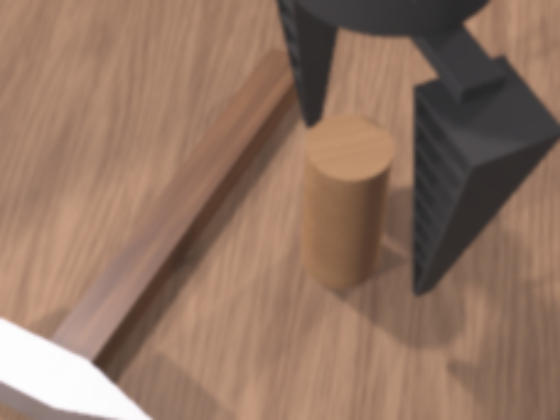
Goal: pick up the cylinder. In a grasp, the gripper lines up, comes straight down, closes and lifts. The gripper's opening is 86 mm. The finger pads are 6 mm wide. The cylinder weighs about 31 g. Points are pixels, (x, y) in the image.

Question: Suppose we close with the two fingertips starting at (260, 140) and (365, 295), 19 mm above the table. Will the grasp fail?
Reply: No
